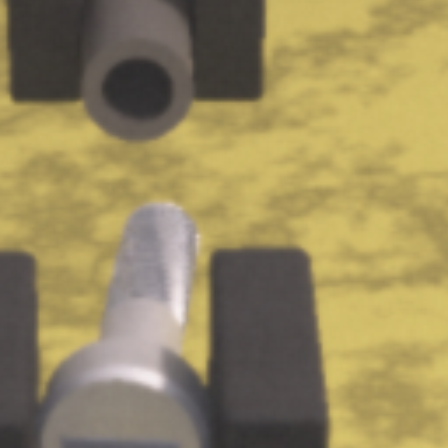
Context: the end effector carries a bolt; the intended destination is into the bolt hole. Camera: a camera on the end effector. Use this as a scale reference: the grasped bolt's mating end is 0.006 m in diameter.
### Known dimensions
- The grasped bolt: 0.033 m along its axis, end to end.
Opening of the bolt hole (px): [137, 90]
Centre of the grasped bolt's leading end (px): [160, 236]
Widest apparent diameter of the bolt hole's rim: 72 px
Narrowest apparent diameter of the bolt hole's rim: 66 px
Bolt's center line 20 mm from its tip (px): [137, 358]
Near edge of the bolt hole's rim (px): [136, 57]
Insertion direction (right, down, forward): [-0.01, -0.42, 0.91]
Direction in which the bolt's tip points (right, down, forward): [0.08, -0.40, 0.91]
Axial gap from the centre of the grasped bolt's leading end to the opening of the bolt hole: 28 mm
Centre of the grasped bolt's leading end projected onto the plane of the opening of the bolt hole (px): [154, 90]
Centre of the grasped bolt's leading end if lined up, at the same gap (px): [141, 236]

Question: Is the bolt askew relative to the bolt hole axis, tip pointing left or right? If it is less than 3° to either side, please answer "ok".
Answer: Right

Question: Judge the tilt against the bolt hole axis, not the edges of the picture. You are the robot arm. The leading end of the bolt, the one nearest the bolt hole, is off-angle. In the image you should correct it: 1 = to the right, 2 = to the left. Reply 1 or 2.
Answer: 2

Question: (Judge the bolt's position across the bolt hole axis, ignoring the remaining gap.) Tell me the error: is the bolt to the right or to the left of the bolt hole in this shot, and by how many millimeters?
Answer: To the right, 1 millimeter

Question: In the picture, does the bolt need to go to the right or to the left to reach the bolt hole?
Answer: It needs to go to the left.
